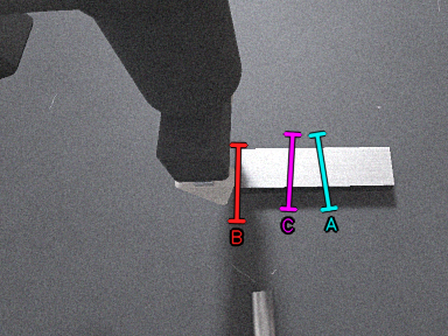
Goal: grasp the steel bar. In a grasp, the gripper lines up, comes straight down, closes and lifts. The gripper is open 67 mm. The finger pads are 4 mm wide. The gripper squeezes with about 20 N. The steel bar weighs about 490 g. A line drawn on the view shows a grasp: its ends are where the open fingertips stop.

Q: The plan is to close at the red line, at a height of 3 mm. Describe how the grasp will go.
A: A finger catches its edge, and pushes it aside.
